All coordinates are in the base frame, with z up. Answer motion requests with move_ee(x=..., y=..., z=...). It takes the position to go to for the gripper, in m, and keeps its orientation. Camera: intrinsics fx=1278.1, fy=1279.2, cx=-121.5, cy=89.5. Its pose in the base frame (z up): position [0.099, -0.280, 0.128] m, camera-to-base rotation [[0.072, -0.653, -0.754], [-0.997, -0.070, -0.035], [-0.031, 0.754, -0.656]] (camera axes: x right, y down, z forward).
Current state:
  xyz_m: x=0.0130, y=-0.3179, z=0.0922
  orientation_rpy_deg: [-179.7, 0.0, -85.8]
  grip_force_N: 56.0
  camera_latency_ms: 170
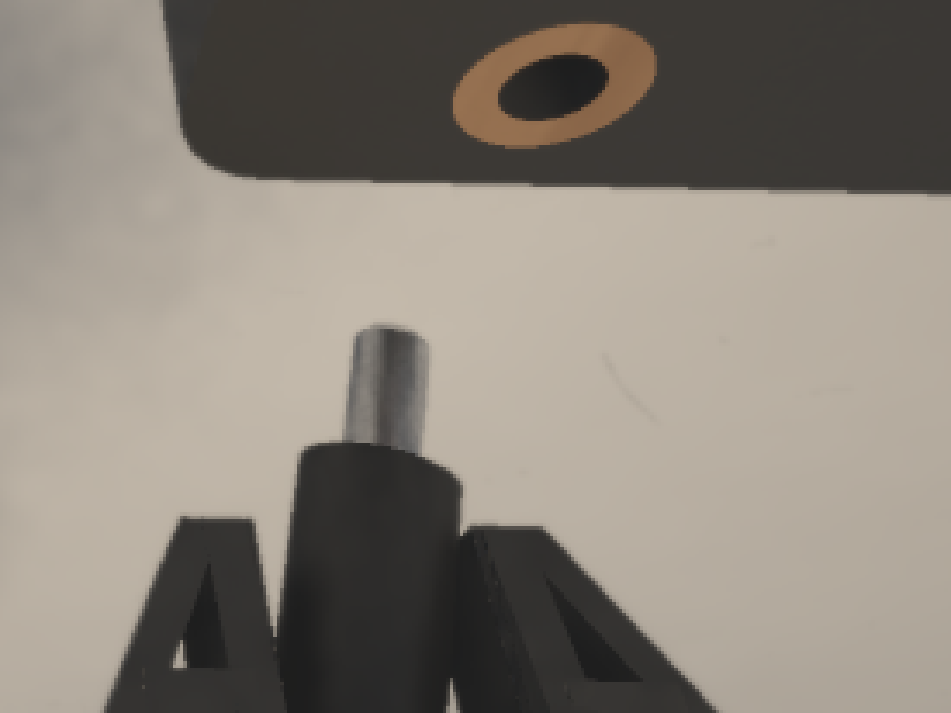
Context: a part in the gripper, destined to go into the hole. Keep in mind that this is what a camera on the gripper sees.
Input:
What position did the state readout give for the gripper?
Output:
x=0.0130, y=-0.3179, z=0.0922

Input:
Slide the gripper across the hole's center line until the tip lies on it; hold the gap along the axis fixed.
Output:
move_ee(x=0.0409, y=-0.3172, z=0.0922)
